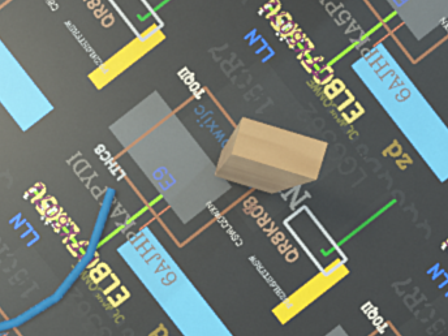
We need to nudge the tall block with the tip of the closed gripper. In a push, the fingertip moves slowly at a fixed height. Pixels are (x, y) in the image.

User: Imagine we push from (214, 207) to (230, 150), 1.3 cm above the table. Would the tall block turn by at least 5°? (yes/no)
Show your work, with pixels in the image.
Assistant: In the image, it goes mostly up.
The center of mass is at (260, 162). Projected to the push's height, it's at (249, 169).
The push's line passes left of the center of mass.
Pushing up, left of the center of mass, turns it clockwise.
Answer: yes
